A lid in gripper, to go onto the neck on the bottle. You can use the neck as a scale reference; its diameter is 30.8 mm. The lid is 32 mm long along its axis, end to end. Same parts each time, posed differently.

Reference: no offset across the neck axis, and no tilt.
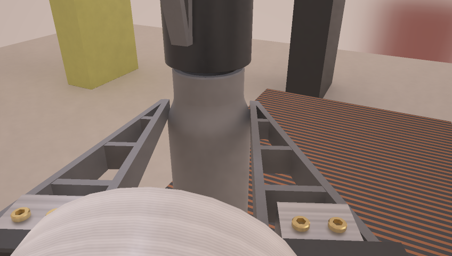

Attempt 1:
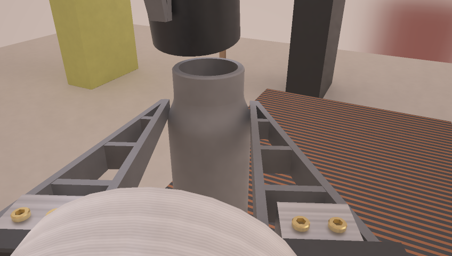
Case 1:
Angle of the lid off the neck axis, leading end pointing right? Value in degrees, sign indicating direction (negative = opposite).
3
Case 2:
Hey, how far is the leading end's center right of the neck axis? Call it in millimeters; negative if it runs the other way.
-5
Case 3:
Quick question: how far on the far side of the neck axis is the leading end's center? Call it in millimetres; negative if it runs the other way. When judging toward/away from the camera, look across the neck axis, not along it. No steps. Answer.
2
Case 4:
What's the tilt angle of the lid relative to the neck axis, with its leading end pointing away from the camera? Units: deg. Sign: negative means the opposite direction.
10
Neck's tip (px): (208, 66)
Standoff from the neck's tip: 12 mm

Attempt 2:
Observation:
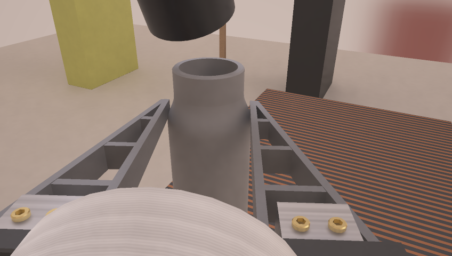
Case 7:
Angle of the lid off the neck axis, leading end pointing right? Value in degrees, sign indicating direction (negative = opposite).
12
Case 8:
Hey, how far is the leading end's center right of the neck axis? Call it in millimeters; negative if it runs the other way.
-6
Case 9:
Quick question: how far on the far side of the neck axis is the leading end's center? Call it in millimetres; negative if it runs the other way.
3
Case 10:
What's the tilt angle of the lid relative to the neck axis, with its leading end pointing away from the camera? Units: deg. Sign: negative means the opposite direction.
22
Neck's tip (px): (208, 66)
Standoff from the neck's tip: 21 mm

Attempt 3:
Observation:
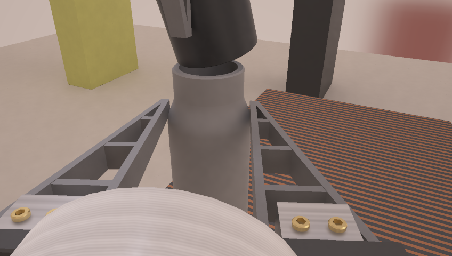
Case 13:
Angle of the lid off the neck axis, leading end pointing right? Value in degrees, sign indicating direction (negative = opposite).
14
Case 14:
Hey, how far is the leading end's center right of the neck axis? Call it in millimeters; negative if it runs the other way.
4
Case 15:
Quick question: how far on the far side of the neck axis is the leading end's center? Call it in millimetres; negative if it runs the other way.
7
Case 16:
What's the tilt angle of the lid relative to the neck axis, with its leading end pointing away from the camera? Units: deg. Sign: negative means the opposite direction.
7
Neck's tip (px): (208, 66)
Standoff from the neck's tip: 6 mm
